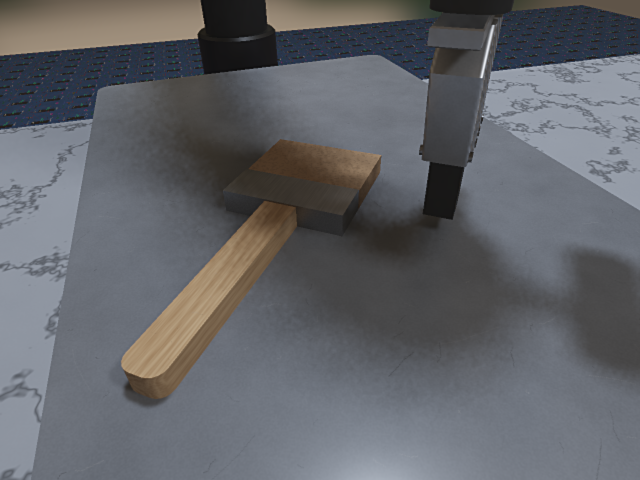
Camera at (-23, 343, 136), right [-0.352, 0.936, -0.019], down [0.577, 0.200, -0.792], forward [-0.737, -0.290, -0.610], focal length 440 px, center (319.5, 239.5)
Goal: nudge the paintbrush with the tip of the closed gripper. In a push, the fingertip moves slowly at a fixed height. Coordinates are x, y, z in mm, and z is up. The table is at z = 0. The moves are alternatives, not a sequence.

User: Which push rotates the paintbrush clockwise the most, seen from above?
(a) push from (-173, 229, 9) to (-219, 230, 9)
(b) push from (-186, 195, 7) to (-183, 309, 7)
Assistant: (a)
